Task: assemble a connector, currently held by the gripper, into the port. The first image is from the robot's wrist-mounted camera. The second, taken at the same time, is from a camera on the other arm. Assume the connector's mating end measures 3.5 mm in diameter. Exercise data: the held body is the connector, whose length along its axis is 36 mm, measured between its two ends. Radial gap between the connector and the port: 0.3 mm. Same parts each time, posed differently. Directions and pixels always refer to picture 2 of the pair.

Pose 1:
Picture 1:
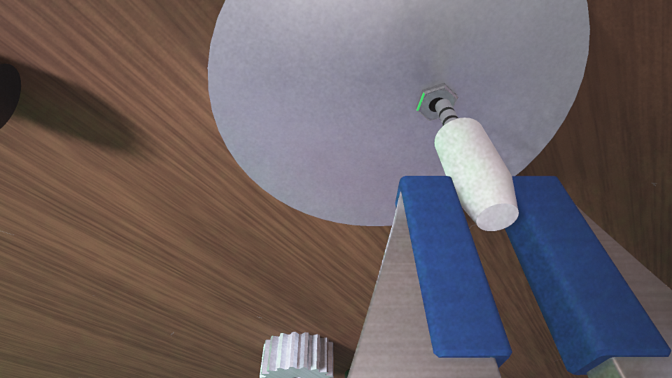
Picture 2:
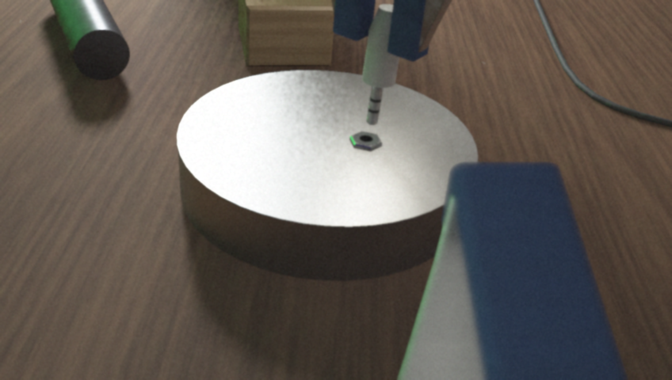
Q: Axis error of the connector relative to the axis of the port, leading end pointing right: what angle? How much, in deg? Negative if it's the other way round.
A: -2
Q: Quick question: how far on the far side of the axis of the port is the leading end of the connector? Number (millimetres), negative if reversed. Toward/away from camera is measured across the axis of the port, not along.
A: 2
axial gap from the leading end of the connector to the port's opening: 4 mm

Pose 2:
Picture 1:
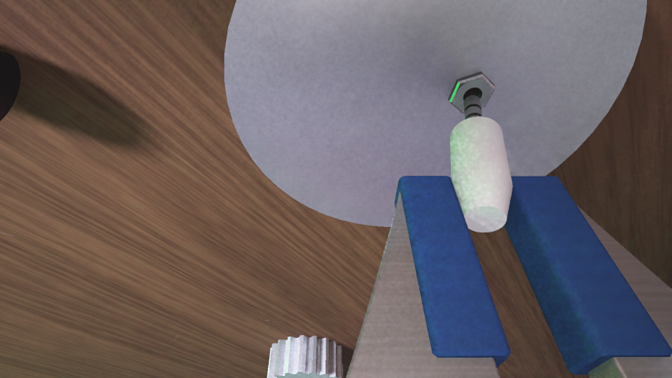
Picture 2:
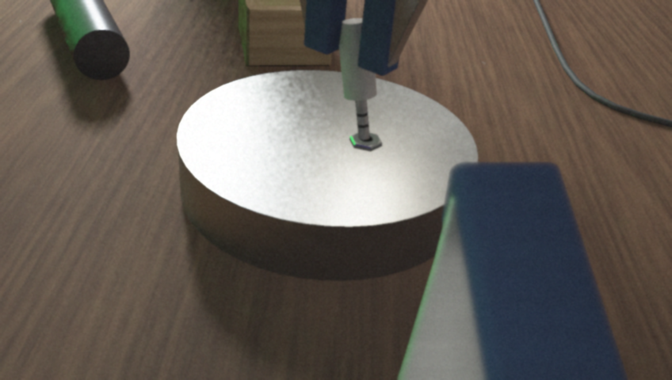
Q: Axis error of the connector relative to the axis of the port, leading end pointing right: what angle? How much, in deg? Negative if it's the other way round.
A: 11
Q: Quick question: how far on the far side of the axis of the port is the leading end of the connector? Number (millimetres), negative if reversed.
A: -1
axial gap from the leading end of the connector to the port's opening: 0 mm

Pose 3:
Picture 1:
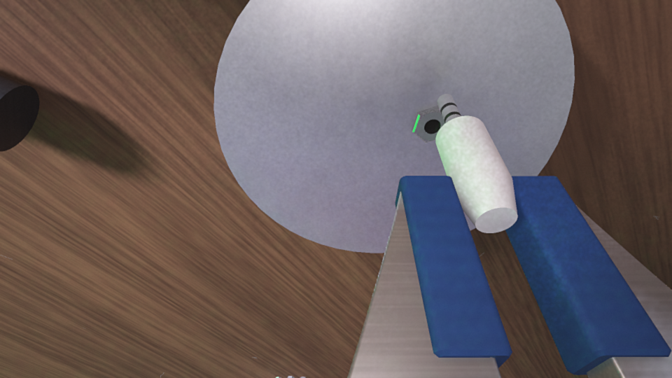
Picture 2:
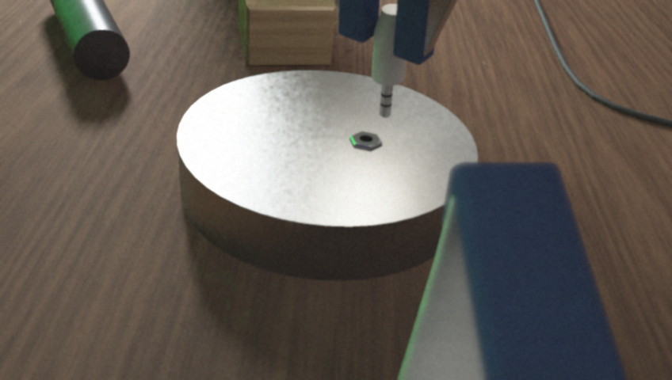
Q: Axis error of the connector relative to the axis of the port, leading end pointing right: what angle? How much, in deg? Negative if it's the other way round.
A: 3
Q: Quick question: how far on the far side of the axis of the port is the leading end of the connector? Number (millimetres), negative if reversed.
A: 8
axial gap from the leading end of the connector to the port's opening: 4 mm

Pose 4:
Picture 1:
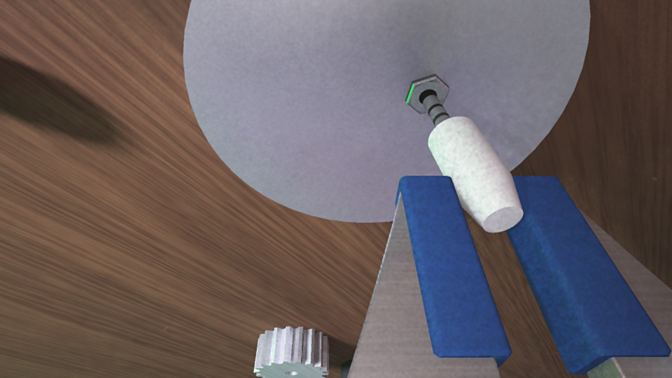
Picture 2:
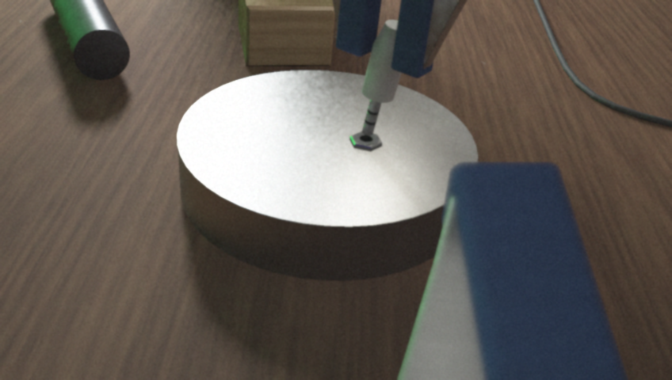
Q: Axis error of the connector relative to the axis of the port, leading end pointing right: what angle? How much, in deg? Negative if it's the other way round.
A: -7
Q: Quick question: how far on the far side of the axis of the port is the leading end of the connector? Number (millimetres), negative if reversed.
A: 0
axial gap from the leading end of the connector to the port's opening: 2 mm
